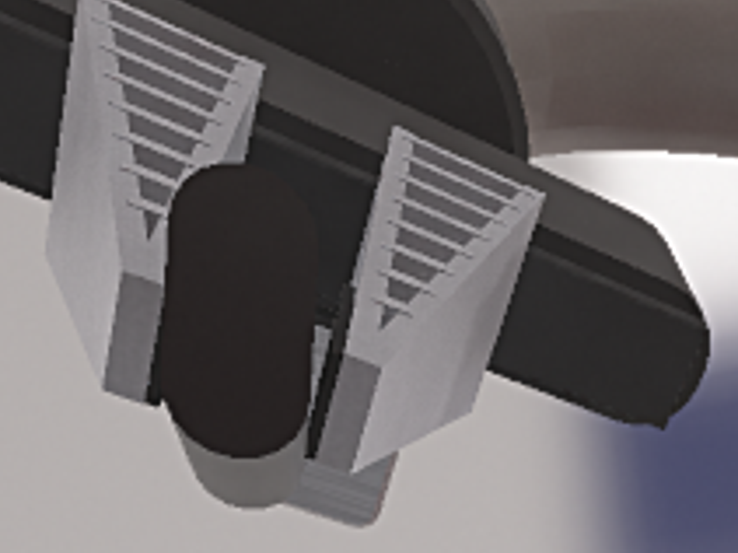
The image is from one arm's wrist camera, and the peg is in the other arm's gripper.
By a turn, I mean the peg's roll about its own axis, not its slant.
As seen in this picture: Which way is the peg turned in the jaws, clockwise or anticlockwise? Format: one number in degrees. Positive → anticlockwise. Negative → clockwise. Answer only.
11
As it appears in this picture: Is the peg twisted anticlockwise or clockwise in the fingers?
anticlockwise
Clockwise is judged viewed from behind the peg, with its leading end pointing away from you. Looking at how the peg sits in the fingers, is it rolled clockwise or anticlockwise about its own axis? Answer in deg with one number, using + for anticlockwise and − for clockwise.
-11
